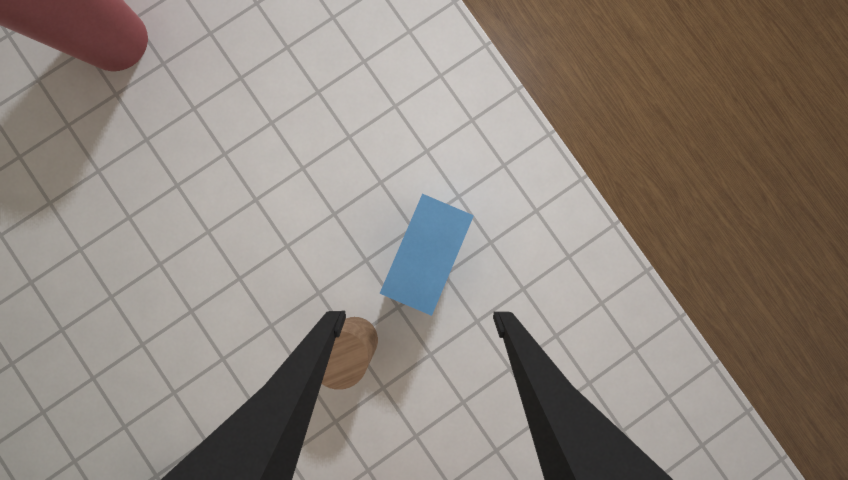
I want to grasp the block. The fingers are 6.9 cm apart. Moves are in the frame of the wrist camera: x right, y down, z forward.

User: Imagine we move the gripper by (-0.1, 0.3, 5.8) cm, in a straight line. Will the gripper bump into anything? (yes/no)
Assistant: no

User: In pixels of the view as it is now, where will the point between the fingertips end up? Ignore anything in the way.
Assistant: (419, 297)

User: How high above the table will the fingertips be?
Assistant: 6.6 cm

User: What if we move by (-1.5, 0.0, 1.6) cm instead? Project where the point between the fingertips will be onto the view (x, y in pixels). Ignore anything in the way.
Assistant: (390, 307)

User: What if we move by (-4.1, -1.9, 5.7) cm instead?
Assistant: (356, 263)

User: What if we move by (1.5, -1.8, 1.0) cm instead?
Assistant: (450, 272)

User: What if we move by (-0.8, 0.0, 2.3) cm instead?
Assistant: (405, 304)
